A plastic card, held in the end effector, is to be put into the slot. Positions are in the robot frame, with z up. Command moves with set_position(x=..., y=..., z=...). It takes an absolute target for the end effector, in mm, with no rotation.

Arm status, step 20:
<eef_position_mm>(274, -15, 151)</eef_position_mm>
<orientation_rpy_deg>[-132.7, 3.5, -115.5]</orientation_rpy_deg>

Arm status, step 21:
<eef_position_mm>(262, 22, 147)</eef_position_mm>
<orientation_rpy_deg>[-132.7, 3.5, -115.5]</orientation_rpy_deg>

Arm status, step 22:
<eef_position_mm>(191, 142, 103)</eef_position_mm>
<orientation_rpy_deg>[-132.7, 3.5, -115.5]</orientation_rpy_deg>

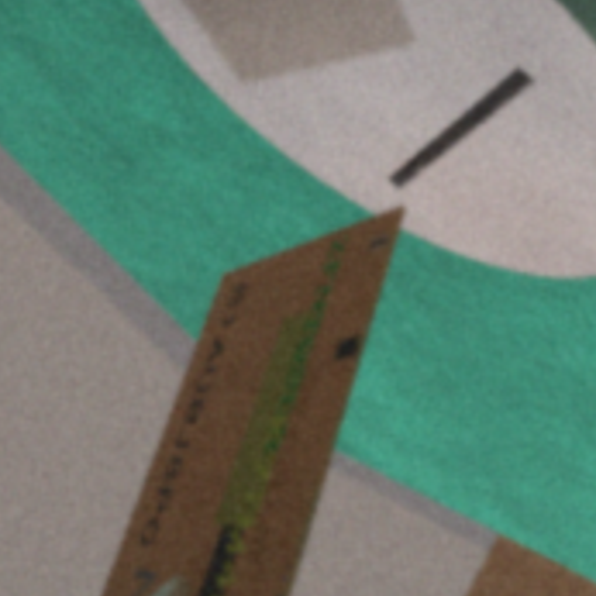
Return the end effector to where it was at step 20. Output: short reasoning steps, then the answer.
Now at (191, 142, 103)
Move by (83, -157, 48)
x: 191 + 83 = 274
y: 142 - 157 = -15
z: 103 + 48 = 151
Final answer: set_position(x=274, y=-15, z=151)

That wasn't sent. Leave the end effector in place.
set_position(x=191, y=142, z=103)

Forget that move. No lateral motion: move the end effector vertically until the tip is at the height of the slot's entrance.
set_position(x=191, y=142, z=82)
